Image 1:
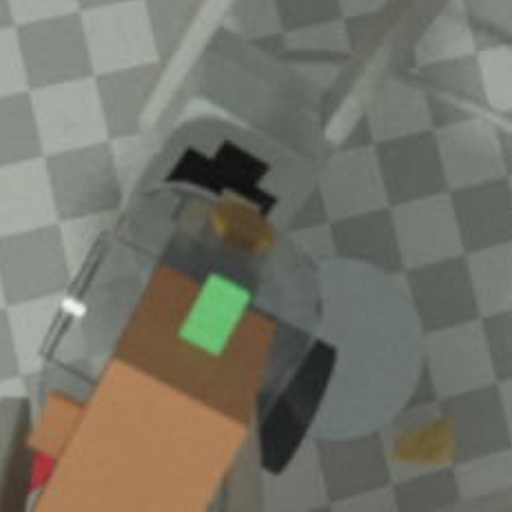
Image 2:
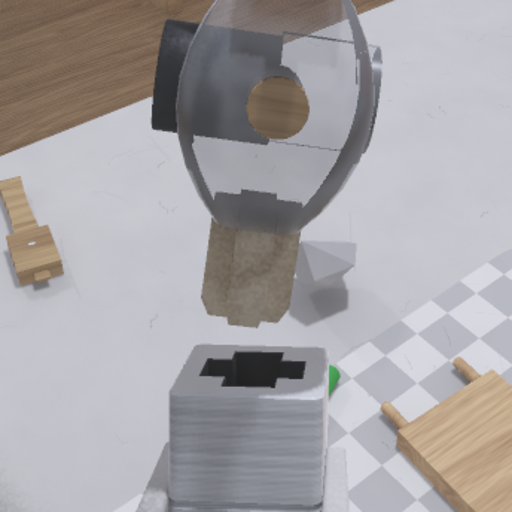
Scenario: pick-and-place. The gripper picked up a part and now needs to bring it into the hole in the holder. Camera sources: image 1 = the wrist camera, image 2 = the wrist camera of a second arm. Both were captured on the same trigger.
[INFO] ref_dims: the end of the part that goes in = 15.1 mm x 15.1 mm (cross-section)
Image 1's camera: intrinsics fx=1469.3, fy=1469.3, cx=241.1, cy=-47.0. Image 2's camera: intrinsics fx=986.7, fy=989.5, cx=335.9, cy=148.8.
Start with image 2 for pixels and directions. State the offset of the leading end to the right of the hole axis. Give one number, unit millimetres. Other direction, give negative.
-2.0
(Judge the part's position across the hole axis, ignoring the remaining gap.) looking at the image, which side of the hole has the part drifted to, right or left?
left
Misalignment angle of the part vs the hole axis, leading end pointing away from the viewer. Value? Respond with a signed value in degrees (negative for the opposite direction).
3
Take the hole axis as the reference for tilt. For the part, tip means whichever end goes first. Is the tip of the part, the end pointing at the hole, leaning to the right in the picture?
No
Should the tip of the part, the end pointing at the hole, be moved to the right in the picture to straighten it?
Yes
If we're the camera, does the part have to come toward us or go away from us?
toward us
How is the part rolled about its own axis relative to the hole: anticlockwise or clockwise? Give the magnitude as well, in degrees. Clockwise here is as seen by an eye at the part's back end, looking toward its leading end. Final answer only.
anticlockwise, 7°
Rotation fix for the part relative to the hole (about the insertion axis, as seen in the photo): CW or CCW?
CW
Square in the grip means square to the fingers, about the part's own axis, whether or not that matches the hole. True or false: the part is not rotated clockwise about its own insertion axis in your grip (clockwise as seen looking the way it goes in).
False
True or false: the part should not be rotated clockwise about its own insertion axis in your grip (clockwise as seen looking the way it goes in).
True
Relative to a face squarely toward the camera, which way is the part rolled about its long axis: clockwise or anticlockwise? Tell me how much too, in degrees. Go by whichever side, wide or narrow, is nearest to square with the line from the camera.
anticlockwise, 2°
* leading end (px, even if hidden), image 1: [225, 229]
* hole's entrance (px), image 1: [220, 192]
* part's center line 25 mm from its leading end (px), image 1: [198, 297]
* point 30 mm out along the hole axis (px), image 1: [206, 289]
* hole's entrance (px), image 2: [253, 368]
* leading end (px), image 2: [242, 314]
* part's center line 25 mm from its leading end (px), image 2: [263, 173]
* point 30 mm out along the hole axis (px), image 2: [255, 198]
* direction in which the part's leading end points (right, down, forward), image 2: [-0.15, 0.97, 0.17]
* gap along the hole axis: 9.5 mm
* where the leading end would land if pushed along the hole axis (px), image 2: [242, 367]
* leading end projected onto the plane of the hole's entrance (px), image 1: [229, 200]
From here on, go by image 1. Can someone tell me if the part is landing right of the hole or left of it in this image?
It's landing right of it.
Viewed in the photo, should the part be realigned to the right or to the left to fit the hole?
Left
